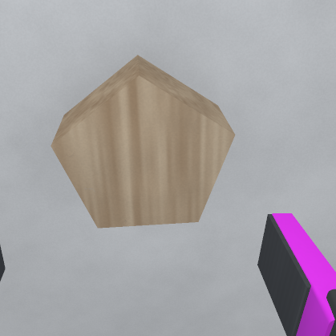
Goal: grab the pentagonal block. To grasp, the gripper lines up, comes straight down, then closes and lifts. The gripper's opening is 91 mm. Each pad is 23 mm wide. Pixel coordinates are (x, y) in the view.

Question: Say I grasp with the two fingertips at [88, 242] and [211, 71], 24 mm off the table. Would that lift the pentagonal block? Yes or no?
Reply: Yes
